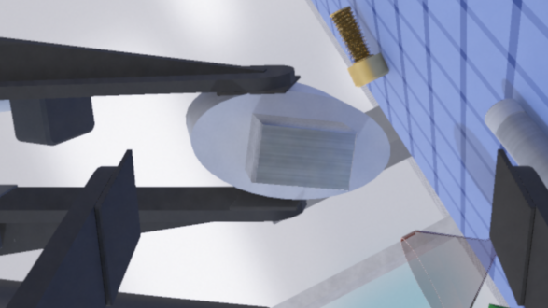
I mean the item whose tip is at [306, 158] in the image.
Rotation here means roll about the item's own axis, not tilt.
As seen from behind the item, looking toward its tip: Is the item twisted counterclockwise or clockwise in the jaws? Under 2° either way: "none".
Counterclockwise
